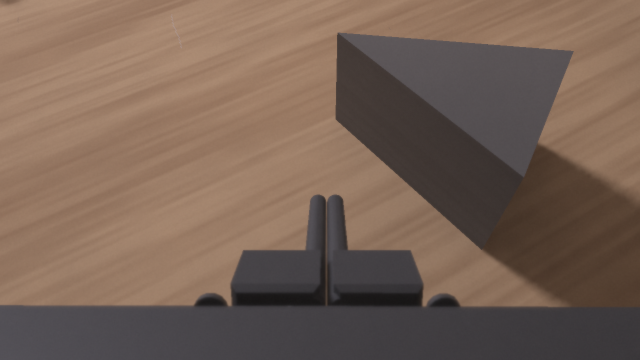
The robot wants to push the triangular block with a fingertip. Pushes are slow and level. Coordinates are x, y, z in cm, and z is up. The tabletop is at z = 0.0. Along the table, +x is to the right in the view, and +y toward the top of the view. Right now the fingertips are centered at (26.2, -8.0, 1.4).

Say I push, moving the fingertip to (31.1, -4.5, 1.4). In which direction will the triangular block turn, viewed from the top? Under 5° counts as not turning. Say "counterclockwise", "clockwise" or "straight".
counterclockwise
